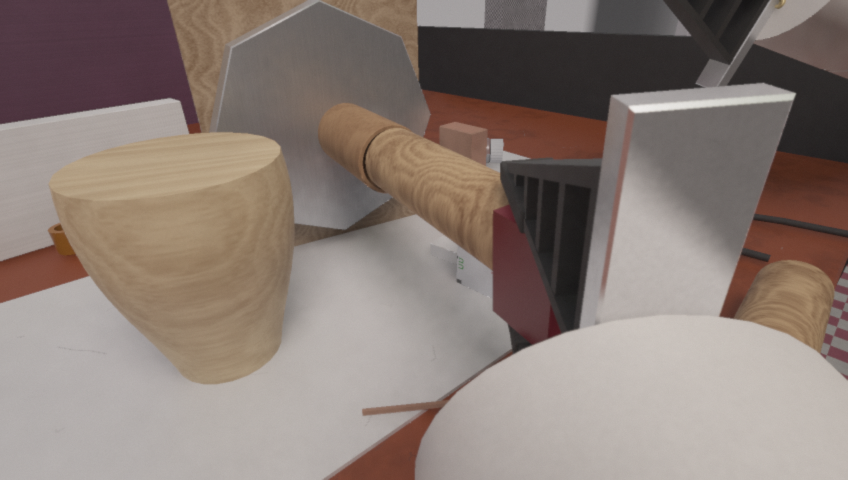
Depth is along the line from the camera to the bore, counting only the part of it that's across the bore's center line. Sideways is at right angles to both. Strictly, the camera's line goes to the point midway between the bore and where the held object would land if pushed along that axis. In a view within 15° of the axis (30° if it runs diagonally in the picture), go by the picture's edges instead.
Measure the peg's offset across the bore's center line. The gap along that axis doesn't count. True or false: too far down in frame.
False
